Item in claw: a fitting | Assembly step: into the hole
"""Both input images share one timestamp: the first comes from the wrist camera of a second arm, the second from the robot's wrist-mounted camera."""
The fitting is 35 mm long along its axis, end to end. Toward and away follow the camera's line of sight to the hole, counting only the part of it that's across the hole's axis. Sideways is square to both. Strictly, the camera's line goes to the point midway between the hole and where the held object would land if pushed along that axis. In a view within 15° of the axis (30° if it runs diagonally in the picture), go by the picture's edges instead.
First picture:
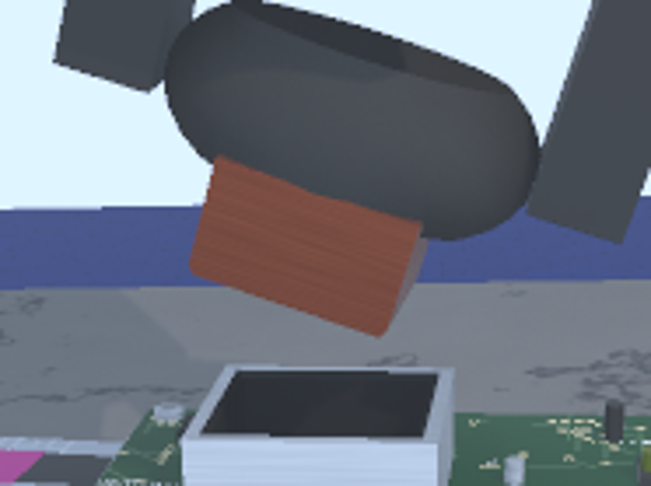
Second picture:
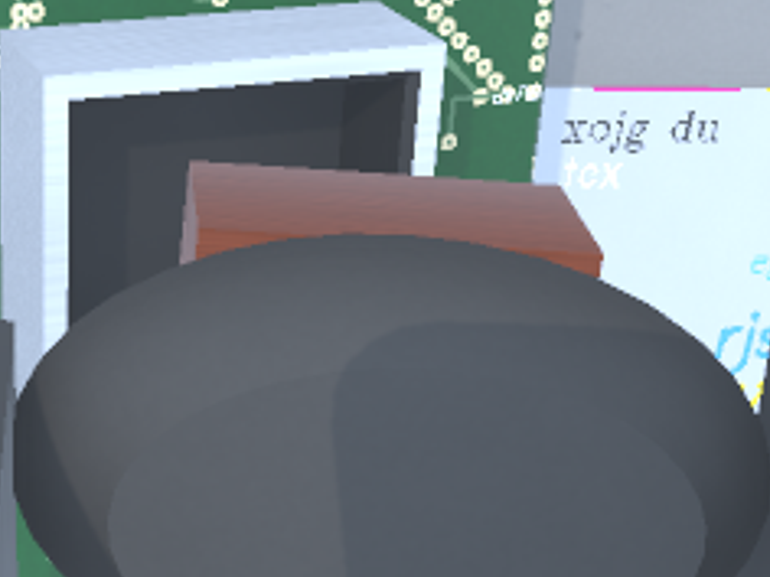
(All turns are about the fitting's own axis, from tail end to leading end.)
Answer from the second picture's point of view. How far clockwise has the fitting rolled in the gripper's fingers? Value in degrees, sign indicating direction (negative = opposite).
3
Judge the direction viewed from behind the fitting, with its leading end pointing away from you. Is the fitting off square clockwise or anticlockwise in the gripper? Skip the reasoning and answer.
clockwise
